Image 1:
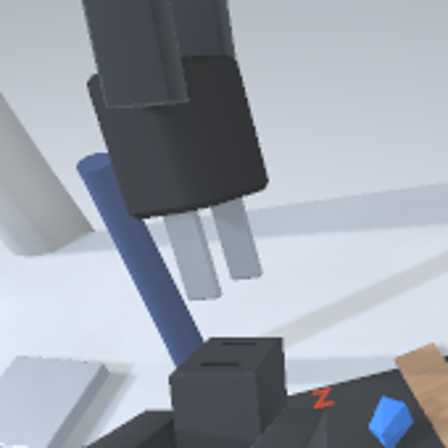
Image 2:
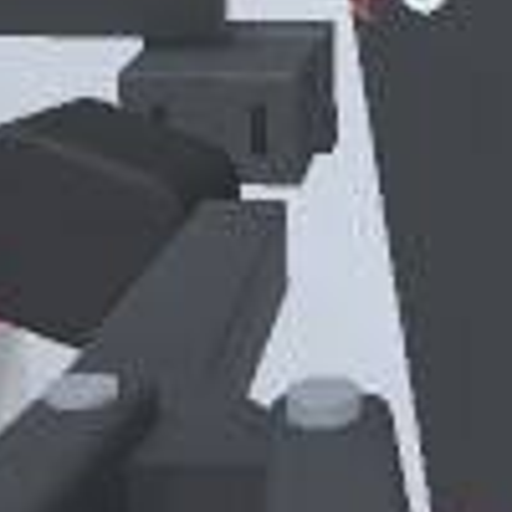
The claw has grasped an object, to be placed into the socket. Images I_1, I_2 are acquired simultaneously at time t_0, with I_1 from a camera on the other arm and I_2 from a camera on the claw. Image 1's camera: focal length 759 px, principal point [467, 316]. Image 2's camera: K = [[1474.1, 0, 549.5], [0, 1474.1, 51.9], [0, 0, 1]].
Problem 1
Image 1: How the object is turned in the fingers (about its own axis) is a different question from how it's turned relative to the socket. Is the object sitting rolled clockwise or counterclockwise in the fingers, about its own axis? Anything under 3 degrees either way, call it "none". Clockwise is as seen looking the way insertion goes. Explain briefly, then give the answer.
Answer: Across its tip, its midline runs from [213, 289] to [241, 286]
Square in the fingers, that would run from [210, 291] to [244, 285]
So it's rolled about 21° clockwise
=> Clockwise
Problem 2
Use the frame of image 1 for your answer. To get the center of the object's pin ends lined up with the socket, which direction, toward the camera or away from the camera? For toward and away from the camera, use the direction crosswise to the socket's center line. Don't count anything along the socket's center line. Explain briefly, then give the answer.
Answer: Image 1: tip at [227, 288], socket at [230, 353]
Image 2: tip at [173, 173], socket at [209, 131]
Let g be the gap along the axis, d the offset away from image 1's camera, and s the offset to the right in image 1
s ≈ 0.6 mm
In image 1 it looks 11.9 mm out along the axis: 0.96 g + 0.28 d = 11.9
In image 2 it looks 6.5 mm out along the axis: 0.38 g - 0.73 d + 0.56 s = 6.5
Solving: g = 12.9 mm, d = -1.7 mm
=> Away
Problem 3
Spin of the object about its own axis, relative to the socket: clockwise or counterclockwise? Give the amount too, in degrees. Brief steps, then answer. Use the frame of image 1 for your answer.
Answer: Across its tip, its midline runs from [213, 289] to [241, 286]
Matched to the socket, that would run from [210, 291] to [244, 285]
So it's rolled about 20° clockwise
=> Clockwise, 20 degrees
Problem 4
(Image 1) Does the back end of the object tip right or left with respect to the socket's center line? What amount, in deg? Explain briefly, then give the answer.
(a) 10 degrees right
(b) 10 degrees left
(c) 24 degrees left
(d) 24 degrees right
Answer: Tip at [227, 288]
30 mm back along its center line: [179, 121]
If it were straight, that would be at [212, 117]
The difference has a component of 33.4 px left
At about 6.17 px/mm, that's 33.4 / 6.17 = 5.4 mm
Its back end leans asin(5.4 / 30) = 10° that way, so its tip points right
=> b
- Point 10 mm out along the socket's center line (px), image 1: [225, 301]
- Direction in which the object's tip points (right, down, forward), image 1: [0.19, 0.94, 0.28]
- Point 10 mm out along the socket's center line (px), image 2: [190, 157]
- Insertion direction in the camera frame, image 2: [0.00, -0.27, 0.96]
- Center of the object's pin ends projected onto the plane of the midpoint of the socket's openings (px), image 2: [198, 138]
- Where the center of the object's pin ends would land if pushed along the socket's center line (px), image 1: [233, 355]
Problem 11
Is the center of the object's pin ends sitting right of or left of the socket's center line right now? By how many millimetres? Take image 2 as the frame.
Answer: Left, 1.4 mm
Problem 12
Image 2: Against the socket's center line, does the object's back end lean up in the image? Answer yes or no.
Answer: Yes
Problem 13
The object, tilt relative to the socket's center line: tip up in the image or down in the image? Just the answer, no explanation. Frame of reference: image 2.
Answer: Down
